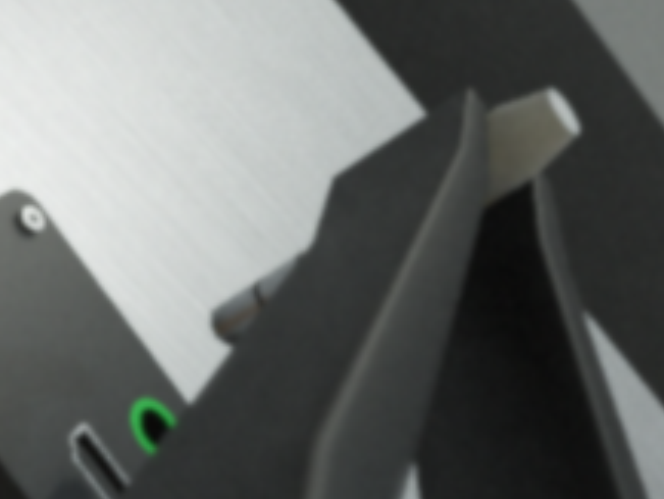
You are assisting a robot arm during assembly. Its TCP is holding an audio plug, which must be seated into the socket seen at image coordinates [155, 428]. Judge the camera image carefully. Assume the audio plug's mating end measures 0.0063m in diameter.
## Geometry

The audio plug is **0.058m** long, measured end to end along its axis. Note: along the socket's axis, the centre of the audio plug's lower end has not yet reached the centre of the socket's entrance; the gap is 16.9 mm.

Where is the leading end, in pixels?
(220, 330)

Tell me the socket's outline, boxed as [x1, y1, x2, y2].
[138, 407, 173, 450]

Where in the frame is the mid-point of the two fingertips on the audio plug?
(440, 180)

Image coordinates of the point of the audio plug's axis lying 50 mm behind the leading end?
(512, 144)

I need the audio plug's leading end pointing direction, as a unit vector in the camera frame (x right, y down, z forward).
[-0.80, 0.51, 0.33]

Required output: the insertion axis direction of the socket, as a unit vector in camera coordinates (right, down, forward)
[-0.79, 0.51, 0.34]

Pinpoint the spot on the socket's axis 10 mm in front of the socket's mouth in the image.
(206, 397)
